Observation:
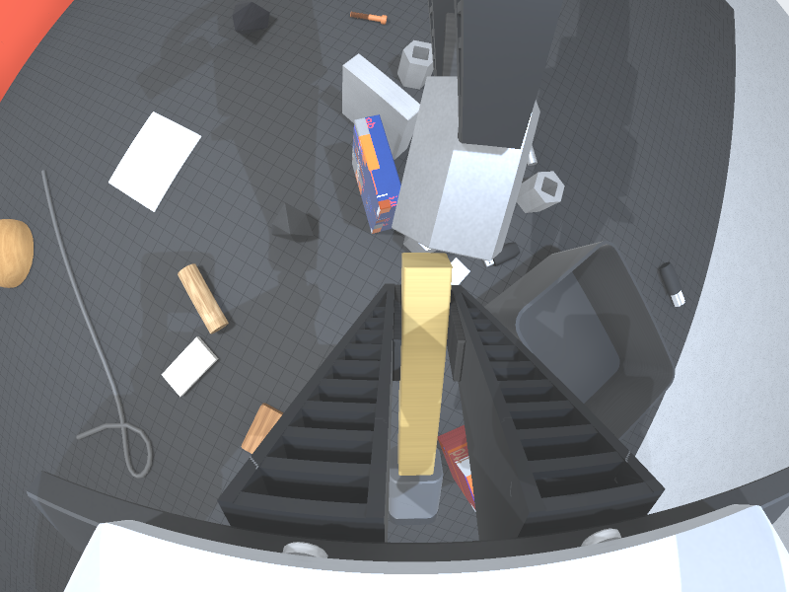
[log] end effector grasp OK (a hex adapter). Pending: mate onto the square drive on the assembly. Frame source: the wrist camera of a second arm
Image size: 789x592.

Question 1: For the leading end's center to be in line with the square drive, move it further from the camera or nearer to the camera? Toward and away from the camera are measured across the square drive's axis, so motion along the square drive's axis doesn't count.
further
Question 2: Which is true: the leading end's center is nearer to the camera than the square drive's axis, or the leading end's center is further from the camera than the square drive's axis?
nearer
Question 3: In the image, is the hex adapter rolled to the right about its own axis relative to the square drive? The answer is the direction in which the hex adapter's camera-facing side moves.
yes
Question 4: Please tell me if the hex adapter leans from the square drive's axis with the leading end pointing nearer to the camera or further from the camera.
nearer
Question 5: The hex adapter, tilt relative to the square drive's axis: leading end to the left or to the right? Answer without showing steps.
left
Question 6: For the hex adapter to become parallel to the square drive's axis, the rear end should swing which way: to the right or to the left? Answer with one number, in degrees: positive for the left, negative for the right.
11.7
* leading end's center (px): (448, 240)
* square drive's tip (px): (426, 259)
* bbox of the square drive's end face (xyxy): [401, 252, 453, 268]
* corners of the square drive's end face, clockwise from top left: (401, 252), (445, 253), (453, 268), (403, 267)
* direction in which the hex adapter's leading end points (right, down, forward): [-0.22, 0.90, 0.37]
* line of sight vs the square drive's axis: 71.5°
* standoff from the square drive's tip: 7 mm
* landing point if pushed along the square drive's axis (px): (446, 268)
